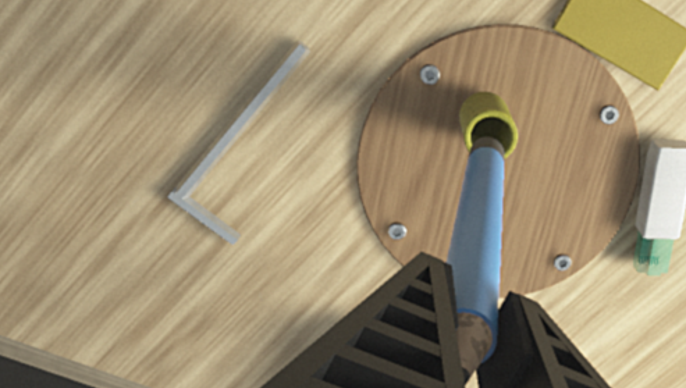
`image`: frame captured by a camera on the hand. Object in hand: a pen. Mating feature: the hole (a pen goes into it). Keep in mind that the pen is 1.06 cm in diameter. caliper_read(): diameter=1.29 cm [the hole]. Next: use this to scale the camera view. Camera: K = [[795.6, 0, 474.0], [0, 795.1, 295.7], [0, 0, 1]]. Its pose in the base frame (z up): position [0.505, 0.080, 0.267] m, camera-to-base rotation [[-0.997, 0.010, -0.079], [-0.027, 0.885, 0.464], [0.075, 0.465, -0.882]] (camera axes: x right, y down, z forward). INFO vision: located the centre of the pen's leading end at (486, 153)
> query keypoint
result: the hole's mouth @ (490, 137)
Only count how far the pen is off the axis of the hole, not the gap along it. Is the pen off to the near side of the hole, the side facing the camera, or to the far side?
far

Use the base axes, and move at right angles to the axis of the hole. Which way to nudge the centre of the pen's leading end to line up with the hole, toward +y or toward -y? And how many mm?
2.6 mm -y

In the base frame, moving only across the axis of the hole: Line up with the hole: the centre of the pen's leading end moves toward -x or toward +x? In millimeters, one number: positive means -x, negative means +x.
1.9

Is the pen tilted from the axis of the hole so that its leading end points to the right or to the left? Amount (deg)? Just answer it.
5.3° right

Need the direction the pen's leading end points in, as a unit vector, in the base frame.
[-0.12, 0.07, -0.99]

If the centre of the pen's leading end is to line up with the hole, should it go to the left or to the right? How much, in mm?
2.6 mm right

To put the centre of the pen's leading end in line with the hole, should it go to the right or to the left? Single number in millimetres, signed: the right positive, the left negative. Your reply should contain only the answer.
2.6

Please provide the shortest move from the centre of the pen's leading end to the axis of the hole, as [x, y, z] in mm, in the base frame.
[-1.9, -2.6, 0.0]

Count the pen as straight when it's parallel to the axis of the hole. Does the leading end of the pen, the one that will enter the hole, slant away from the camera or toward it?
away

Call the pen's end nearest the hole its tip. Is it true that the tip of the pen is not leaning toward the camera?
Yes
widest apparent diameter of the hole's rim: 42 px
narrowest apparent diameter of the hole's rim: 40 px
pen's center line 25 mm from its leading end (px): (484, 175)
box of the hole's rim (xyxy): [470, 116, 511, 157]
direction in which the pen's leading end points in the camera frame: [0.04, -0.40, 0.91]
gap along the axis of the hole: 8.2 mm
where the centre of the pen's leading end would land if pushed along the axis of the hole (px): (484, 145)
